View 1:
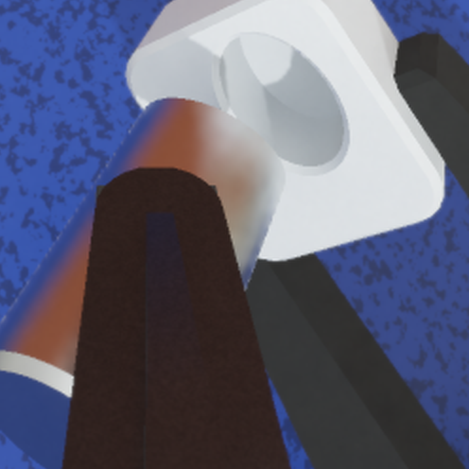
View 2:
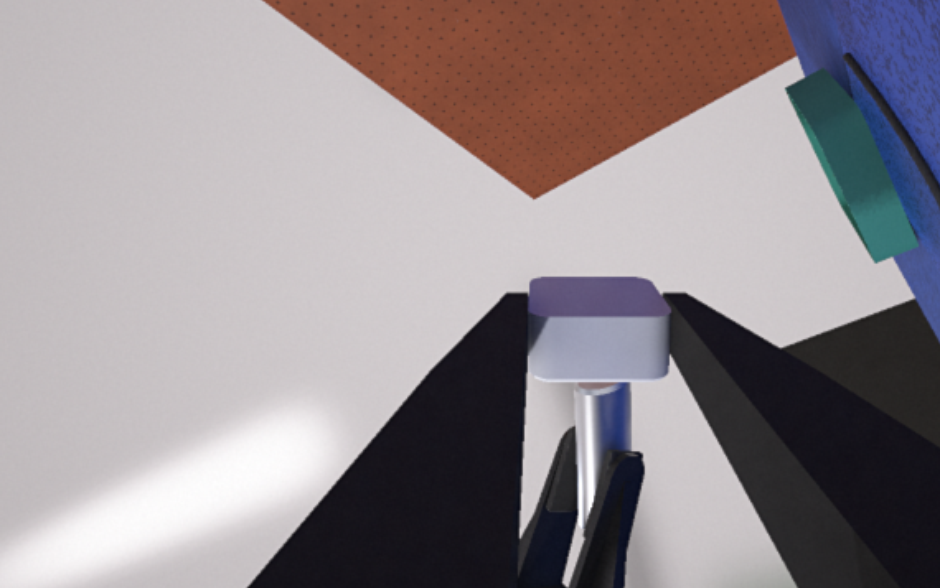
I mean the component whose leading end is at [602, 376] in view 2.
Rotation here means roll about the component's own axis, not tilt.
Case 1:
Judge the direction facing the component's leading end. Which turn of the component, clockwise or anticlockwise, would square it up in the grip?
clockwise
